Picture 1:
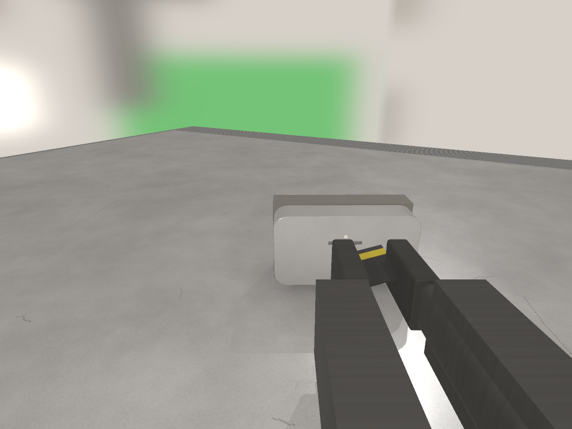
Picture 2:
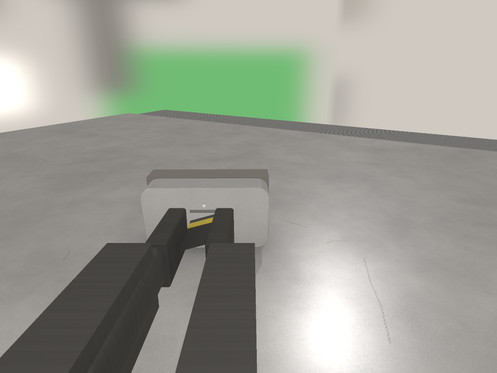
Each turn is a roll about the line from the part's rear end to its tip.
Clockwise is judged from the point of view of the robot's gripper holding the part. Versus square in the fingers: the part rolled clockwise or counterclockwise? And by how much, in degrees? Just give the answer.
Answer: counterclockwise, 15°
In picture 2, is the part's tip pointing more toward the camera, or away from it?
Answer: away
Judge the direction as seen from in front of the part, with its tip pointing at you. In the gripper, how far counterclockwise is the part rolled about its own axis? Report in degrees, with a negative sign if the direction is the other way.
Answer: -15
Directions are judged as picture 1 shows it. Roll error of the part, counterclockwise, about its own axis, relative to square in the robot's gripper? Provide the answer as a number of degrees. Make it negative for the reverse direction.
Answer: 15
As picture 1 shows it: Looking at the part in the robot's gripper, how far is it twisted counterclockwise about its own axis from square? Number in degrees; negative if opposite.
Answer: 15
